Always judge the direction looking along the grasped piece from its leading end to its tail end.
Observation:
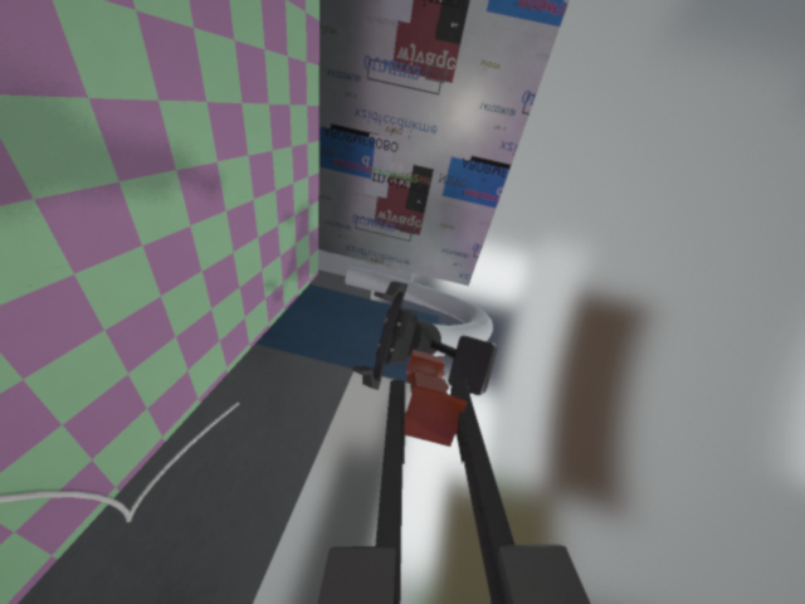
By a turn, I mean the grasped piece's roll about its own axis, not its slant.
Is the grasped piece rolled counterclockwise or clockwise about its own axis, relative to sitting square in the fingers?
counterclockwise
